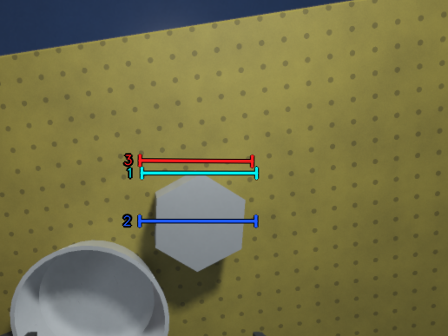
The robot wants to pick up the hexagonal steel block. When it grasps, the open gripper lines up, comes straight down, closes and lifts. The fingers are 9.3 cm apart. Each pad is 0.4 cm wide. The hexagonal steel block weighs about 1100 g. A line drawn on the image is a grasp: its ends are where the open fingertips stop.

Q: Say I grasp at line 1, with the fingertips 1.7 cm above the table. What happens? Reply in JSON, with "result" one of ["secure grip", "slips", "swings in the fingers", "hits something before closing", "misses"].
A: {"result": "slips"}
